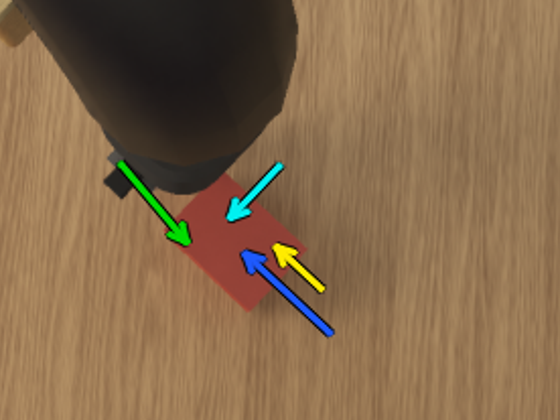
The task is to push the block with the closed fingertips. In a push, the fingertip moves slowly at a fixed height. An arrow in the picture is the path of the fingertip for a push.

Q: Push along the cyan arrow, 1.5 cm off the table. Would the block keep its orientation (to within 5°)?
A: No.
